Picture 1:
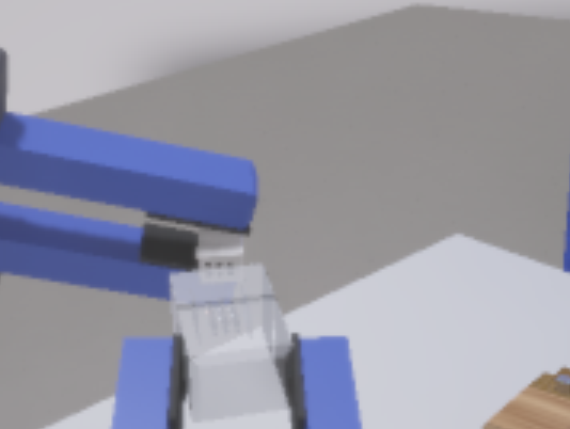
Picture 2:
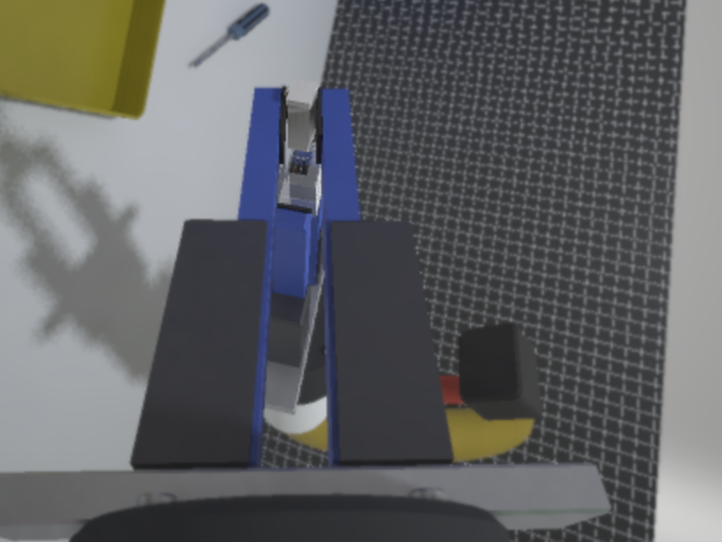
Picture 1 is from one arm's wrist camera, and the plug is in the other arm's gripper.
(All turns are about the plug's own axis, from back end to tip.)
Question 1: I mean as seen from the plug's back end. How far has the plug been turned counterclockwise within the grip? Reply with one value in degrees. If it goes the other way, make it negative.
-15
